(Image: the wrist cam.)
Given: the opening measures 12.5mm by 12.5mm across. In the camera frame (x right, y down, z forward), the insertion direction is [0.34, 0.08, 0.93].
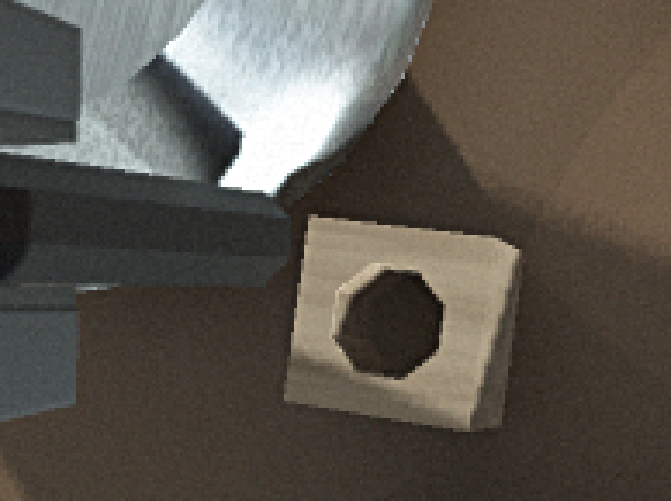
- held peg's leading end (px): (246, 238)
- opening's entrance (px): (387, 321)
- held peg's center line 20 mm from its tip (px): (164, 232)
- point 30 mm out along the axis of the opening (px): (313, 309)
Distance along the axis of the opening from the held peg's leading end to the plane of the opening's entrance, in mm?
Unclear when looking along the axis: about 0 to 16 mm. A side view would settle it.
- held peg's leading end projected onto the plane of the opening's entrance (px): (263, 243)
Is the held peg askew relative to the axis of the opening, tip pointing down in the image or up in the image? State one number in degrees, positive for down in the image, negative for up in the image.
-4.2
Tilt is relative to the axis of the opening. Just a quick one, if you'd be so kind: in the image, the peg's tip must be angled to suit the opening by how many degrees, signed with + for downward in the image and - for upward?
+4.2°
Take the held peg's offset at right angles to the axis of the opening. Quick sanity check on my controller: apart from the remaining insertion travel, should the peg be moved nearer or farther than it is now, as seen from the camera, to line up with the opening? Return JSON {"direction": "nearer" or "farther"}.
{"direction": "nearer"}
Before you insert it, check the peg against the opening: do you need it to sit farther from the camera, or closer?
Closer
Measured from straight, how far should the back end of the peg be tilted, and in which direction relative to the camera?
5.1°, toward the camera
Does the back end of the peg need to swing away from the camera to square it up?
No
